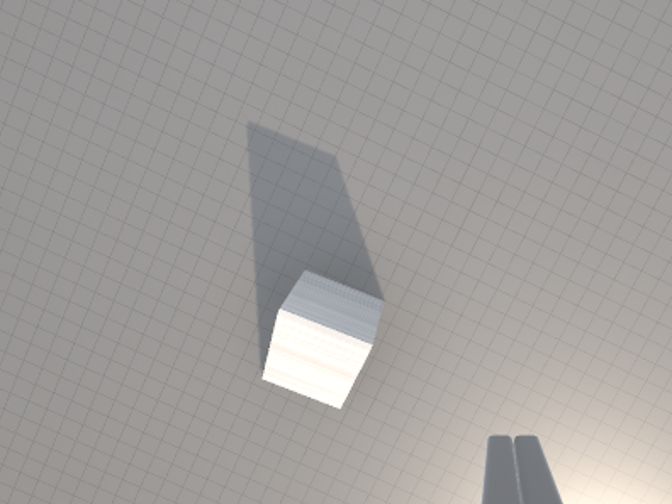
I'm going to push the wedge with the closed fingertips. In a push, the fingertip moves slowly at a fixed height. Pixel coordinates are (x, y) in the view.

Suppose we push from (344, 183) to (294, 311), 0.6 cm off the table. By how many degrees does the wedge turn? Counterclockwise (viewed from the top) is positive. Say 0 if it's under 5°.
39
